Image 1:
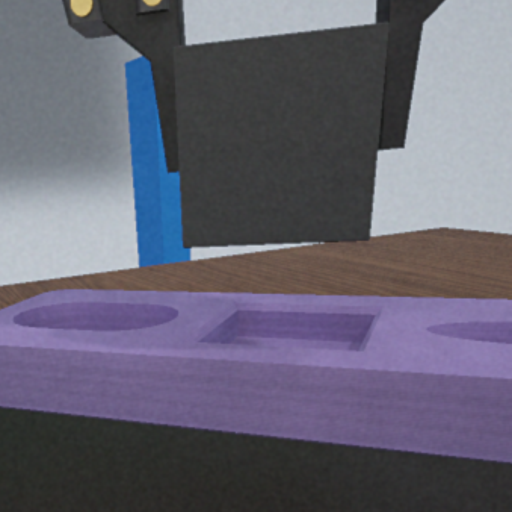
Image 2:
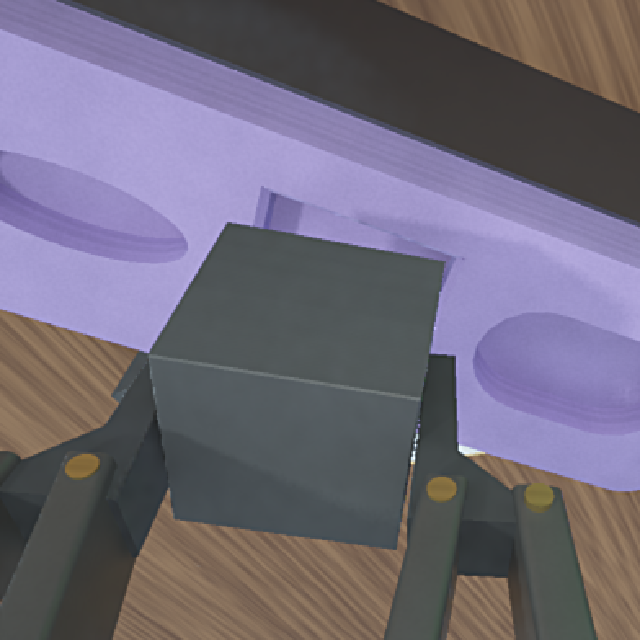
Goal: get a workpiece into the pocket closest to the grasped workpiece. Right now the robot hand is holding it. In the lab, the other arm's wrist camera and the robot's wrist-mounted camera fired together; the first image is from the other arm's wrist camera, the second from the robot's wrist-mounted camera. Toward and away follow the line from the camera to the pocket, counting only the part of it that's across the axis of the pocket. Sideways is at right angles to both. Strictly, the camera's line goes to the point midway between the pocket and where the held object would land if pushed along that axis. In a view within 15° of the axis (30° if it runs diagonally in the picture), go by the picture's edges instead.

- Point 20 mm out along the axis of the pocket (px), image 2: (323, 353)
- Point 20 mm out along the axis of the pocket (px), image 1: (291, 250)
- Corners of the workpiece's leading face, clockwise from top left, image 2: (227, 220), (445, 260), (421, 408), (236, 378)
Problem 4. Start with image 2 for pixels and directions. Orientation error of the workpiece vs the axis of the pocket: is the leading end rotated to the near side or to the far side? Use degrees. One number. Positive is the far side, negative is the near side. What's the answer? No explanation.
1
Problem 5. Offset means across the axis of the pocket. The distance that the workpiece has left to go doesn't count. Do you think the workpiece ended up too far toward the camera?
Yes
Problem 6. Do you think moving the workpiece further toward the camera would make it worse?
Yes
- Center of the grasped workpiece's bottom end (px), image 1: (277, 231)
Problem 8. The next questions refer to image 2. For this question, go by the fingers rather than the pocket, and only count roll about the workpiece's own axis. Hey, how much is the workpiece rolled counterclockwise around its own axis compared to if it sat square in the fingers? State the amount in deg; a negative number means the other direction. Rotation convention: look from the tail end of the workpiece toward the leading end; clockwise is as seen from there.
-6
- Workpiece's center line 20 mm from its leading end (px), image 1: (279, 140)
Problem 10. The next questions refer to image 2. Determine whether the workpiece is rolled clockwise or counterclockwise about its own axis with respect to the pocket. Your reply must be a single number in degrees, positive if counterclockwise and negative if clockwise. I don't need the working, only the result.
11
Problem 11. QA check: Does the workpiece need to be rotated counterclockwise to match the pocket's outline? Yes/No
No
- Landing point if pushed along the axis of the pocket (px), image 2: (359, 250)
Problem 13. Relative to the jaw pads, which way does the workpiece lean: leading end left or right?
Right
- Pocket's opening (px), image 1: (288, 323)
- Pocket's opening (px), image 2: (342, 300)
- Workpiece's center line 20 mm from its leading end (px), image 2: (311, 389)
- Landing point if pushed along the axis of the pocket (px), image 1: (274, 337)
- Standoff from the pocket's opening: 26.8 mm
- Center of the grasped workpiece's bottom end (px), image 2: (334, 323)
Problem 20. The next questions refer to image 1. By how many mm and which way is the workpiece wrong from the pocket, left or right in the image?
3.7 mm left
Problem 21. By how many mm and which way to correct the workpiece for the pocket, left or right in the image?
3.7 mm right
